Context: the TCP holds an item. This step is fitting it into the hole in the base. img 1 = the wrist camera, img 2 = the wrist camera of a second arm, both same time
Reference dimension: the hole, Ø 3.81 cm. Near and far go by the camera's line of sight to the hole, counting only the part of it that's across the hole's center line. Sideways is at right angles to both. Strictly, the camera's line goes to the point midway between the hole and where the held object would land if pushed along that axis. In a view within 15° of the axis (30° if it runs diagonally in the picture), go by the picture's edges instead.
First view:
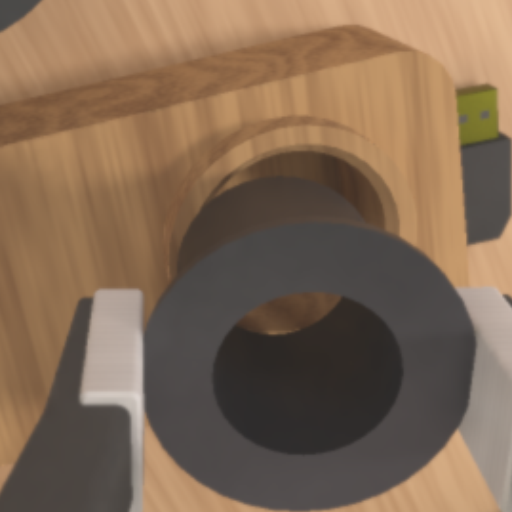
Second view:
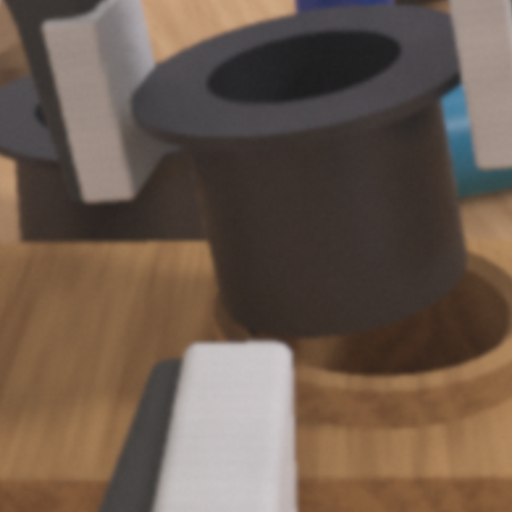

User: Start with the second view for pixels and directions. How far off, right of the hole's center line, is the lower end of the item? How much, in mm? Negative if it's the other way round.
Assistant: -5

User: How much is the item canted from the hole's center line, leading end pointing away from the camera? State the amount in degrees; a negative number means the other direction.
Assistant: -1

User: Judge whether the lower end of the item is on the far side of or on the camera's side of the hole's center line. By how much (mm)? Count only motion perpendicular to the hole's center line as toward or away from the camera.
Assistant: 0 mm

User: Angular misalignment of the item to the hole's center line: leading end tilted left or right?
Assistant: right

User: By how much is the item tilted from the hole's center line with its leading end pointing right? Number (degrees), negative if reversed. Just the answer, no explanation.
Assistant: 9

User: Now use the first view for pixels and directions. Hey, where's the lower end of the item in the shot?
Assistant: [275, 268]

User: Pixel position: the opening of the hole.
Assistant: [295, 248]

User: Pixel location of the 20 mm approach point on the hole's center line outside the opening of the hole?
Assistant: [335, 302]

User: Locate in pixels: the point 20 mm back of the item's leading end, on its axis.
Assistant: [293, 328]

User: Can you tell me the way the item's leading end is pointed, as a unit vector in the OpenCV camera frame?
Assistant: [0.01, -0.31, 0.95]

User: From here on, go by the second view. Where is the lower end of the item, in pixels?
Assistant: [343, 274]

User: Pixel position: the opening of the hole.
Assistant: [381, 301]

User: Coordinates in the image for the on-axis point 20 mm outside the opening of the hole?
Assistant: [381, 176]

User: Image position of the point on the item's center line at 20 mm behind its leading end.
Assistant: [319, 148]

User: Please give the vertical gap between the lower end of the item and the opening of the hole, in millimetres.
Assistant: 5

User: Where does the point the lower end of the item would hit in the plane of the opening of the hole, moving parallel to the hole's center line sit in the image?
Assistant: [344, 302]

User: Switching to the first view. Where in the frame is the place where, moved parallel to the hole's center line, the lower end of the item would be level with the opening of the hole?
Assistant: [268, 257]
